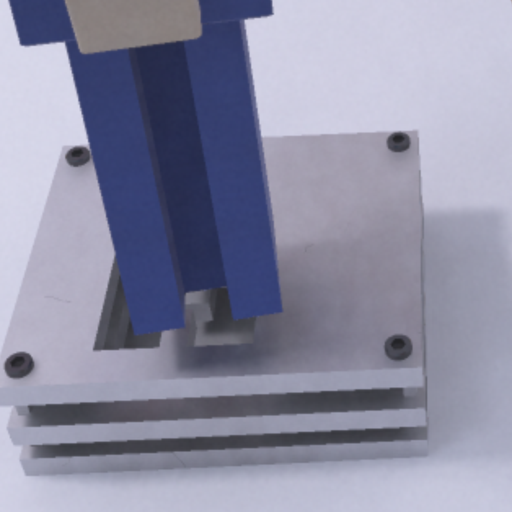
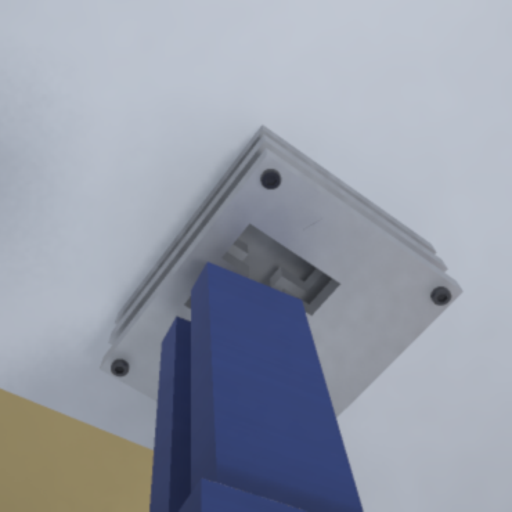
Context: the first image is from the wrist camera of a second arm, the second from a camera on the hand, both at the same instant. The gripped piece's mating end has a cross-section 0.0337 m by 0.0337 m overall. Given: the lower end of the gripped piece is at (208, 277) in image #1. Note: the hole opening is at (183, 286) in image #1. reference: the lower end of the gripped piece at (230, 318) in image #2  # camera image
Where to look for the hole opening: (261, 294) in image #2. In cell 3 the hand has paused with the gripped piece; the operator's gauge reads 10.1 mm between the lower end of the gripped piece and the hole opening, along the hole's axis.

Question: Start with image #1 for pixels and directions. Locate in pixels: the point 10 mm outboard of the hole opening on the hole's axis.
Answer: (176, 258)
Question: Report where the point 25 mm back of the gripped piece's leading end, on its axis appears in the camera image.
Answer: (193, 197)
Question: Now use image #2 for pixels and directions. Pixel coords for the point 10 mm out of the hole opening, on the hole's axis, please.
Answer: (262, 311)
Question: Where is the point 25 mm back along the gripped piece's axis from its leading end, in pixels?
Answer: (236, 372)
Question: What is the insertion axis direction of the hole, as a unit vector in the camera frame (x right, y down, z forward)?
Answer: [0.02, -0.36, 0.93]
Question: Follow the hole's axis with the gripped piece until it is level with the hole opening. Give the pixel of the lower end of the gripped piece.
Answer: (231, 301)
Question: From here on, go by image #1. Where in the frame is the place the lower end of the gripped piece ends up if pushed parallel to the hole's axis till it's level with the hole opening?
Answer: (214, 305)
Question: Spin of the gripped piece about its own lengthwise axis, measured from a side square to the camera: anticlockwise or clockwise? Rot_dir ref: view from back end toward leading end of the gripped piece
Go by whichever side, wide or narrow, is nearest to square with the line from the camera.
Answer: clockwise
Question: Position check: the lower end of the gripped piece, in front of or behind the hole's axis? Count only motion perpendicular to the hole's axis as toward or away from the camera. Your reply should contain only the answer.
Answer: in front
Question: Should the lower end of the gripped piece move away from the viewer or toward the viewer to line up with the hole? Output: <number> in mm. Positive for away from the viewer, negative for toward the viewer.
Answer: 8.7
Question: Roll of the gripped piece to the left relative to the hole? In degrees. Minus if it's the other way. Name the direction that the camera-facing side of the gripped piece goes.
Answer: -9
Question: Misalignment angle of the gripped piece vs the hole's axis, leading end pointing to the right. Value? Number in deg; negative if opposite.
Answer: -1
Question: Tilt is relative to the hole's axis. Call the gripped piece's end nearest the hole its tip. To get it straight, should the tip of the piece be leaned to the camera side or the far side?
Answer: Lean it 5° to the far side.
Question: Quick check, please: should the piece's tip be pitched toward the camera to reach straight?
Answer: No
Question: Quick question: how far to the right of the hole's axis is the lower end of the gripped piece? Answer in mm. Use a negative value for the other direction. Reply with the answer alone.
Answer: 6.2
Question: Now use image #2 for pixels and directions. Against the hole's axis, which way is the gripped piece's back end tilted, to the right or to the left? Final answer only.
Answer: right
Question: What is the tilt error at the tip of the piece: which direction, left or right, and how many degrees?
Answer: Left, 4°
